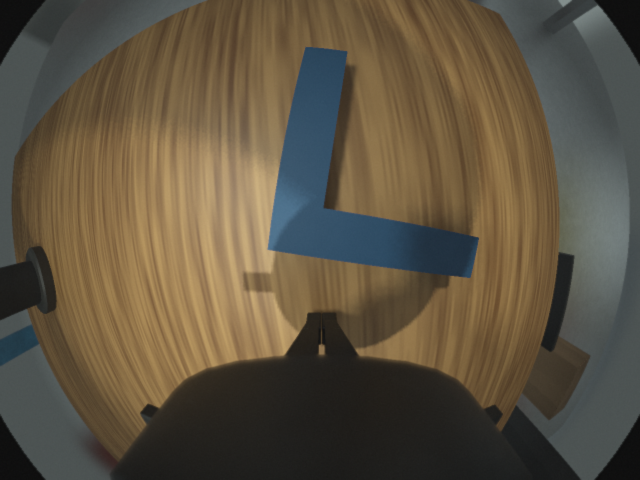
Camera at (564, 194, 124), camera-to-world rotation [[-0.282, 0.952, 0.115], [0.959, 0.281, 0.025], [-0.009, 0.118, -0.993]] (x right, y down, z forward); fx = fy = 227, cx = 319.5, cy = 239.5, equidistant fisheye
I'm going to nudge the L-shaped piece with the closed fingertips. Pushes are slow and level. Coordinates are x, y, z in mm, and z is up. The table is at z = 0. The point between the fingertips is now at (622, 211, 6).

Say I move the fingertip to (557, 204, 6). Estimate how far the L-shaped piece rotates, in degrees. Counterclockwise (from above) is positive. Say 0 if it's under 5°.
0

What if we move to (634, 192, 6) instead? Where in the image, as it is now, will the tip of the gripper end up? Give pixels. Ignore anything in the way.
(284, 328)

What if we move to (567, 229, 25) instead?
(393, 242)
